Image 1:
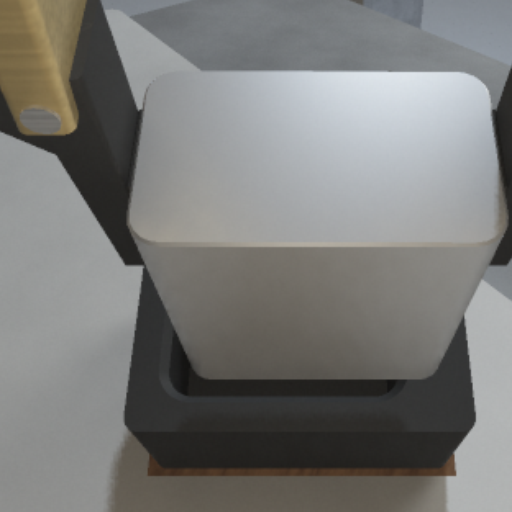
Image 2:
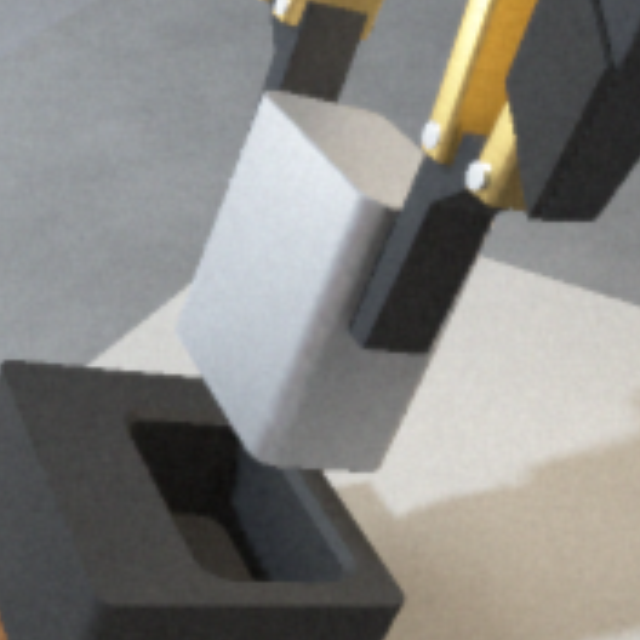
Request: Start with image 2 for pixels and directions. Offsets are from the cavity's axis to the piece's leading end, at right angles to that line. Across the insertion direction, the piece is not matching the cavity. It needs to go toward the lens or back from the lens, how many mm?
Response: Toward the lens, 8.6 mm.
